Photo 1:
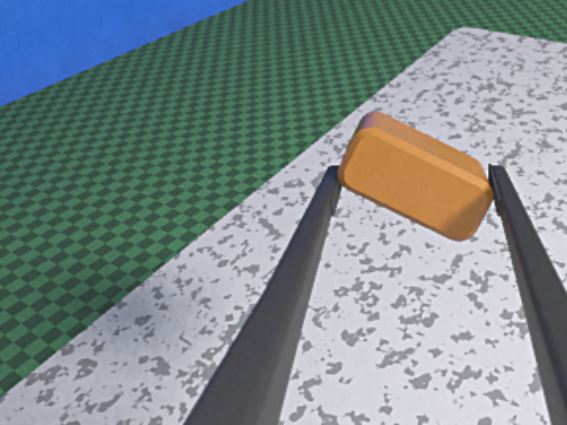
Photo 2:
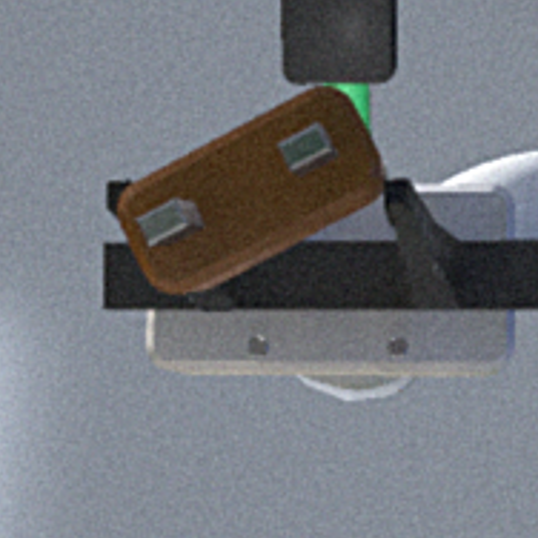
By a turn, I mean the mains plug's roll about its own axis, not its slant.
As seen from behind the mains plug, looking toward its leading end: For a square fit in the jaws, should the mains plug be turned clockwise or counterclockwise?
counterclockwise

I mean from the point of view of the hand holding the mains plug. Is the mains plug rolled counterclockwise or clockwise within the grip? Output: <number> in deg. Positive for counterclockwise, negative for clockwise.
-27

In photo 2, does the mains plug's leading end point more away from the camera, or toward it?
toward
